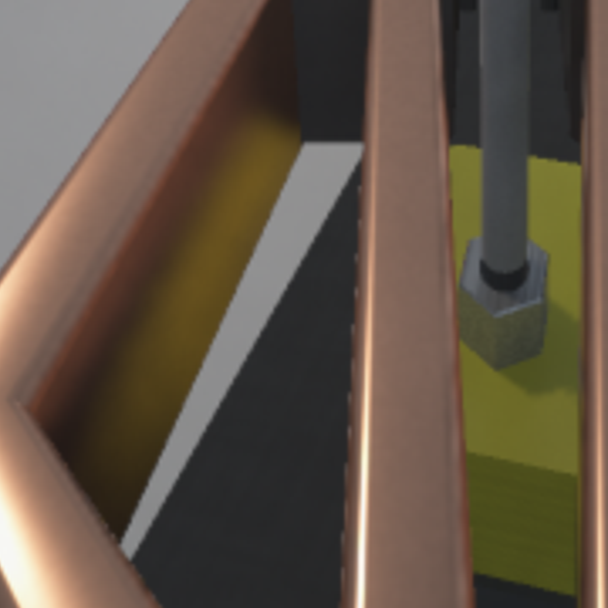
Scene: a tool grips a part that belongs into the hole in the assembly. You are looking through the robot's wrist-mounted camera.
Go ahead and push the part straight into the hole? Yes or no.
Yes. It's lined up and straight, so push it straight in.
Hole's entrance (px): [504, 267]
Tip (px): [504, 250]
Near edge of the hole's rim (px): [504, 292]
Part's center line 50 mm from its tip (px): [505, 26]
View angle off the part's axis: 38.9°
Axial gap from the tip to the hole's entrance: 4.3 mm
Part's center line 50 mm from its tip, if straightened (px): [505, 26]
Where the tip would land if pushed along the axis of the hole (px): [504, 268]
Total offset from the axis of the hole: 0.0 mm
